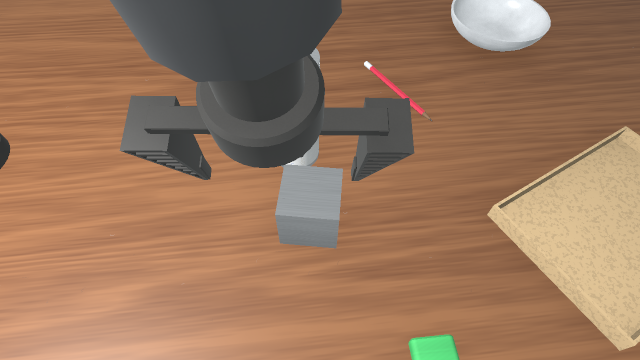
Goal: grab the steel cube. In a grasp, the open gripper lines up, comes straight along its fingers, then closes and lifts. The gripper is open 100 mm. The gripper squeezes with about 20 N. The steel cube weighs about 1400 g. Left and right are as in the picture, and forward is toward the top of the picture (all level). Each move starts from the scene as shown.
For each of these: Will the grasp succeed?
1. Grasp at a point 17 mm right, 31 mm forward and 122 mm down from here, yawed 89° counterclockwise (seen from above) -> Yes.
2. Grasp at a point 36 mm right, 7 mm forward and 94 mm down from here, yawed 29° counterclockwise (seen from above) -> No.
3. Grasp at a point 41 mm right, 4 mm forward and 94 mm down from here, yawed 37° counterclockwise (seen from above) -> No.
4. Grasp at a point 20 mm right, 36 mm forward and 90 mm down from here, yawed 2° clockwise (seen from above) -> Yes.
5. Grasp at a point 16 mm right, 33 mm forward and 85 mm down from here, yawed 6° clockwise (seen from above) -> Yes.
